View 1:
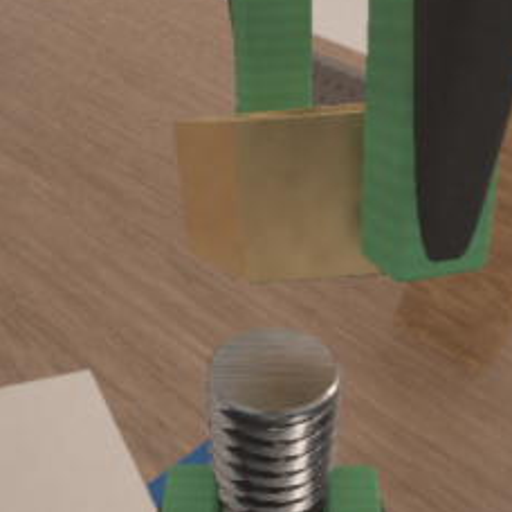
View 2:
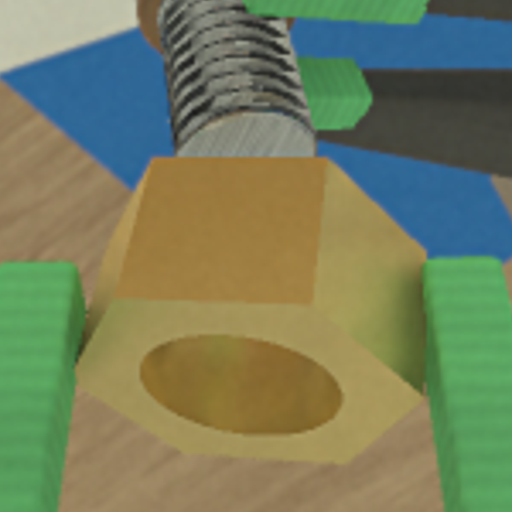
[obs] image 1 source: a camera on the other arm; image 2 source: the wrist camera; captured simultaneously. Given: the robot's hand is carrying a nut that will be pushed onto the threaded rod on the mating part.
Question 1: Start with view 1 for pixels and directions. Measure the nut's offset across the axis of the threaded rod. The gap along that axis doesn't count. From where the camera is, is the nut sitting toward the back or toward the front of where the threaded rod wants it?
back

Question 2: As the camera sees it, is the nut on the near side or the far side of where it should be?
the far side

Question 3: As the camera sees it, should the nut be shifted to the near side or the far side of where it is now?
the near side

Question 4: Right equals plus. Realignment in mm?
-7 mm

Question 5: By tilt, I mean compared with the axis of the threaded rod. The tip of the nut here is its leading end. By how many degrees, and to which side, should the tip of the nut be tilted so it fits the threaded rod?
6° to the left

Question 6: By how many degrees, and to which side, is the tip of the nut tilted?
6° to the right

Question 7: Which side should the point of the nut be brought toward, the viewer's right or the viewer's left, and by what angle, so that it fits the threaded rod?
The viewer's left, 6°

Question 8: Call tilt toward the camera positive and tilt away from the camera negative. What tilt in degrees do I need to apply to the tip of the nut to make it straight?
-15°
